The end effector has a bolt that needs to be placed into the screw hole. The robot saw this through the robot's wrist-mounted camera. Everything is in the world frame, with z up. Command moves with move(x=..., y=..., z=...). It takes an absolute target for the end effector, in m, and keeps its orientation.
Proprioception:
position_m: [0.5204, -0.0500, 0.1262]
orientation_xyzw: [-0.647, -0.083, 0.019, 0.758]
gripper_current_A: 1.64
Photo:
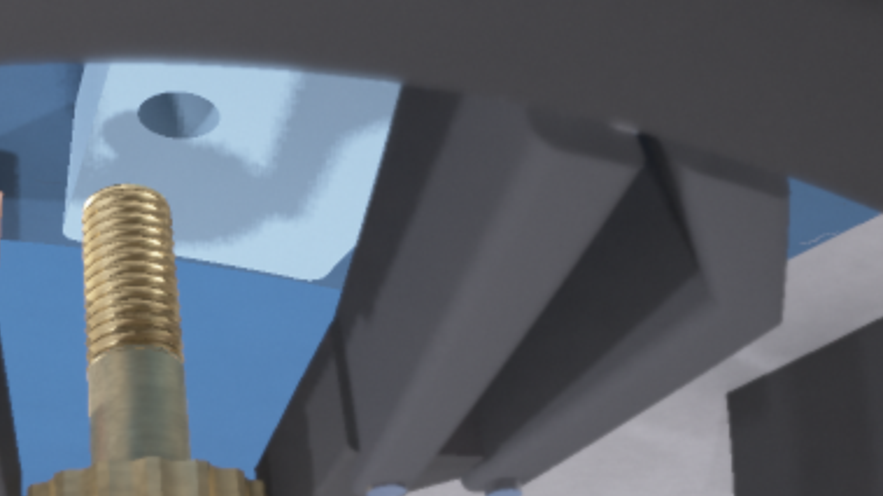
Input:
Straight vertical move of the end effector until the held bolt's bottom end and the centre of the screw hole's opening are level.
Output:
move(x=0.5204, y=-0.0500, z=0.0983)
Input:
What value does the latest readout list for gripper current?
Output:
1.64 A
